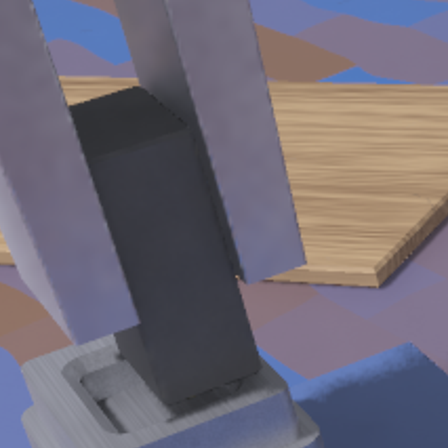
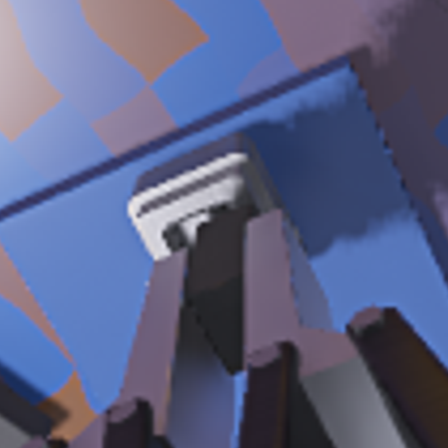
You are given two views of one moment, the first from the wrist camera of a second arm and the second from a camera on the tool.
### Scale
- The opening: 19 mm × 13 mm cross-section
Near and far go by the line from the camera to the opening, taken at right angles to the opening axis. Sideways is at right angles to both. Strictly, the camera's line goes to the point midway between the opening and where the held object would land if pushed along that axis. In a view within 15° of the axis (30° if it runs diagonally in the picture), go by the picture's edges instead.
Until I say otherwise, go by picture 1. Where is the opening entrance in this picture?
(150, 376)
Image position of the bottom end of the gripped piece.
(190, 361)
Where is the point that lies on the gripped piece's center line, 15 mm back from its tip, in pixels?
(152, 244)
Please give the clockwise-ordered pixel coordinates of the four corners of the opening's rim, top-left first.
(72, 365), (177, 327), (233, 387), (121, 429)
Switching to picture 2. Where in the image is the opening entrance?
(218, 258)
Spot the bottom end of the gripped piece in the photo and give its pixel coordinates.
(240, 250)
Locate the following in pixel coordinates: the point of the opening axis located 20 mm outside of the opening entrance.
(215, 308)
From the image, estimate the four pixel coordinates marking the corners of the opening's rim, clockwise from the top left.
(167, 231), (227, 206), (268, 284), (210, 308)
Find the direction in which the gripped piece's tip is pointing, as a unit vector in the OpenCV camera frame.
[0.03, -0.44, 0.90]
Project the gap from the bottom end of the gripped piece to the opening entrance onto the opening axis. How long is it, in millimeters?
0.1 mm
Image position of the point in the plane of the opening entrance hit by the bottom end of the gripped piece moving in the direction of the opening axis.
(240, 250)
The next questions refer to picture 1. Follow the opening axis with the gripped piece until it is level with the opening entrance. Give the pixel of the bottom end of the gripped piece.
(190, 362)
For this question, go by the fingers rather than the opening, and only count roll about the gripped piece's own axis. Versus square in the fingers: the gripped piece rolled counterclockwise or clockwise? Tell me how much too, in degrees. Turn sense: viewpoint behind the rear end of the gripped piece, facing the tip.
0 deg
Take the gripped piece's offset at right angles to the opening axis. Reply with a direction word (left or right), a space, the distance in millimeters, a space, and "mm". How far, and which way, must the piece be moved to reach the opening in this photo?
left 4.7 mm
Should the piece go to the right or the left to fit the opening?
It should go to the left.
